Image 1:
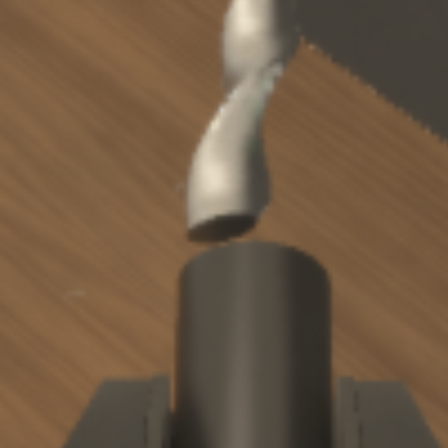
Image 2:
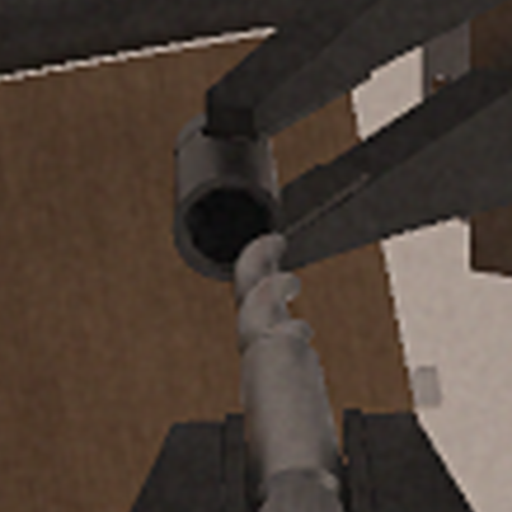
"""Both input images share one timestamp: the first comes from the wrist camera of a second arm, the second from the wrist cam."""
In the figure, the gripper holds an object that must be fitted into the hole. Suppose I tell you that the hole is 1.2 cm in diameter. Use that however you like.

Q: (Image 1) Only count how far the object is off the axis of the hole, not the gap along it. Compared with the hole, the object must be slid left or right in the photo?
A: Right

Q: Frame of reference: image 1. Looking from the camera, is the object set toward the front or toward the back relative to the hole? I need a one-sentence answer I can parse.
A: It is set toward the front.

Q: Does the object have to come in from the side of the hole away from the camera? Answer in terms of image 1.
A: No

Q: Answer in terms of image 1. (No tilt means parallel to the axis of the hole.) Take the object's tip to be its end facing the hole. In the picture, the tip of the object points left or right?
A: left
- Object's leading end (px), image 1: [221, 228]
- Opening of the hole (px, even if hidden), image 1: [254, 285]
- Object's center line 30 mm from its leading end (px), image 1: [263, 32]
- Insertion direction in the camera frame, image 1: [0.01, 0.88, -0.48]
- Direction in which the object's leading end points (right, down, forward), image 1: [-0.13, 0.87, -0.48]
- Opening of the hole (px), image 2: [228, 229]
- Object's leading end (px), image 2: [262, 260]
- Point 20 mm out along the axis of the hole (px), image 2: [232, 280]
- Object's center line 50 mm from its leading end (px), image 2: [277, 358]
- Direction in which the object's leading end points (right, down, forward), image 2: [-0.08, -0.39, 0.92]
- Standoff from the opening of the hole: 4.2 mm
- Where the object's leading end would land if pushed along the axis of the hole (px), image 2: [261, 249]
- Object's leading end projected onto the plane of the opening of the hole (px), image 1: [220, 260]

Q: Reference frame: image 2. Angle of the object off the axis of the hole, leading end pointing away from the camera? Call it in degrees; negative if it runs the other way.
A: 8.2

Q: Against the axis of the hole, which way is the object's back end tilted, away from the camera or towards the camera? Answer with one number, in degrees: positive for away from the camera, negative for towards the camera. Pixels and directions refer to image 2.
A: -8.2
